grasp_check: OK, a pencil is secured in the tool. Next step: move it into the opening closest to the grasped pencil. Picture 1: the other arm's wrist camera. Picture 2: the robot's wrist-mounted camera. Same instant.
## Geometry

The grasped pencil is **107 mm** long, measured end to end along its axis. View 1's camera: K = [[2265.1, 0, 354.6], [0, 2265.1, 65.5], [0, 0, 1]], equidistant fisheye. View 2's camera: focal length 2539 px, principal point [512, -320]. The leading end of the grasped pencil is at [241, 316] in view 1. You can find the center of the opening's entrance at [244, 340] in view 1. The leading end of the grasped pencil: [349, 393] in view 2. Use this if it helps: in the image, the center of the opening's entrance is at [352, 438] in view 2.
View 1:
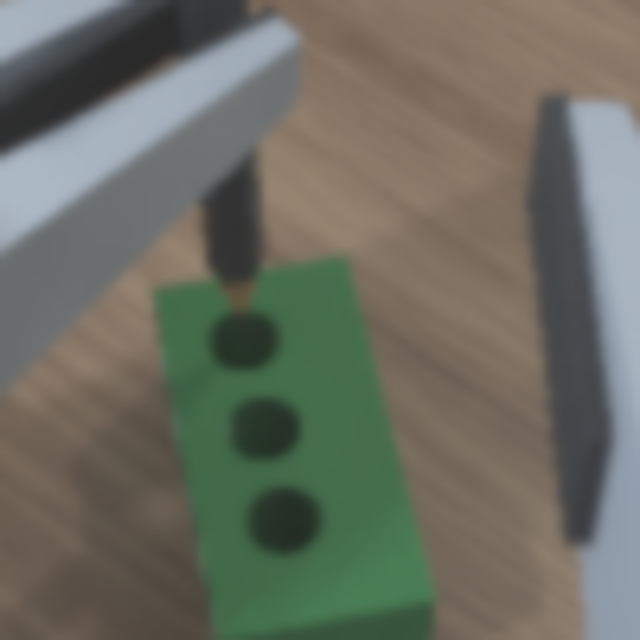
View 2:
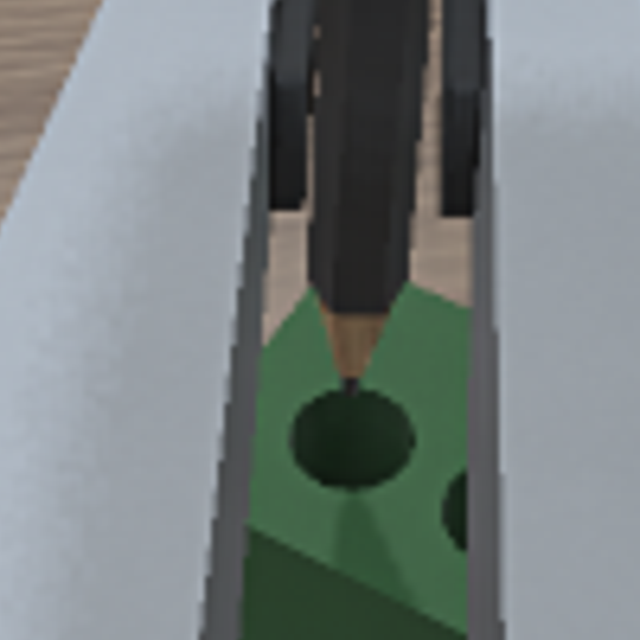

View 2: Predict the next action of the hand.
It's lined up and straight, so push it straight in.
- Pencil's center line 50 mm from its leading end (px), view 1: [223, 109]
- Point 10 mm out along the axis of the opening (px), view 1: [241, 303]
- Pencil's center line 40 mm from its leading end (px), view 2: [372, 55]
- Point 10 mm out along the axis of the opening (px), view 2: [355, 361]
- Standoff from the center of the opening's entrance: 5.9 mm
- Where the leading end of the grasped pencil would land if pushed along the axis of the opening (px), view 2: [347, 438]
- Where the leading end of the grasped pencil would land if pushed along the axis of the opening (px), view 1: [242, 338]
